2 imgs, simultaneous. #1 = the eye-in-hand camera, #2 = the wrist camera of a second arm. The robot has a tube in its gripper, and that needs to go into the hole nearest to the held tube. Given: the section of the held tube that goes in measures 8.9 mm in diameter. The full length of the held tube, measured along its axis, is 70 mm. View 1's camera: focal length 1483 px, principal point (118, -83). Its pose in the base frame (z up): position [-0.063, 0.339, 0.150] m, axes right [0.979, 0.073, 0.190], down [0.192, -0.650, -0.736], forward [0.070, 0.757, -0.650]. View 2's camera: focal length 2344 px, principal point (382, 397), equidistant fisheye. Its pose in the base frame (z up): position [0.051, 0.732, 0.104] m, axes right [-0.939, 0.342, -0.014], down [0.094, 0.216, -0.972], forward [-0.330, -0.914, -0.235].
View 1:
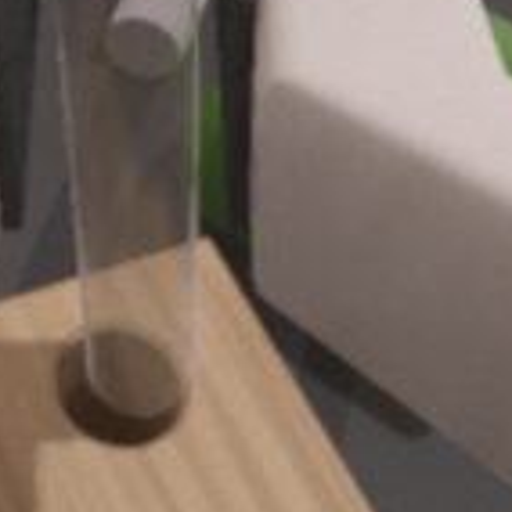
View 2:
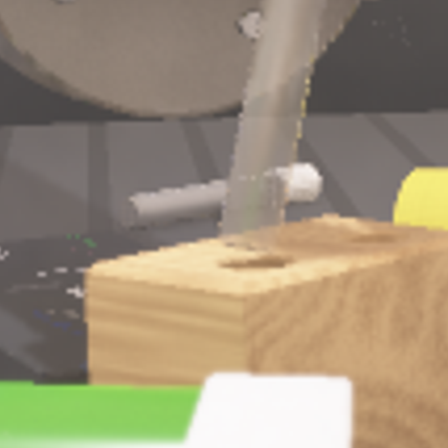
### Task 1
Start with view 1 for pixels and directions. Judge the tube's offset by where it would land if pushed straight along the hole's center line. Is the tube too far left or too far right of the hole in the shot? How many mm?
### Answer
Right, 1 mm
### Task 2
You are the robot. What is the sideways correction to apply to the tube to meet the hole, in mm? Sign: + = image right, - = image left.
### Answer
-1 mm
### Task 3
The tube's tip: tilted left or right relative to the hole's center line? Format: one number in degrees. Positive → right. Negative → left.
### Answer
12
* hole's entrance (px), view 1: (120, 383)
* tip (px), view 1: (142, 371)
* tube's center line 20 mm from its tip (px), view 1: (135, 219)
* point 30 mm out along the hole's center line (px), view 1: (203, 152)
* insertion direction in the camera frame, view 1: [-0.19, 0.74, 0.65]
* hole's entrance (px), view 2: (256, 262)
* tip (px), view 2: (246, 248)
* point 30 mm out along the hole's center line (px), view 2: (251, 59)
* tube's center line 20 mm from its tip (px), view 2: (272, 114)
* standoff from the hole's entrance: 2 mm
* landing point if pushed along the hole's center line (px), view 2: (247, 263)
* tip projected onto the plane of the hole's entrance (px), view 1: (136, 386)
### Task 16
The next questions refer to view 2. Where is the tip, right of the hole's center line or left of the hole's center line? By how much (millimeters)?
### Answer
1 mm left
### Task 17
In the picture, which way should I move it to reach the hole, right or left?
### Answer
right
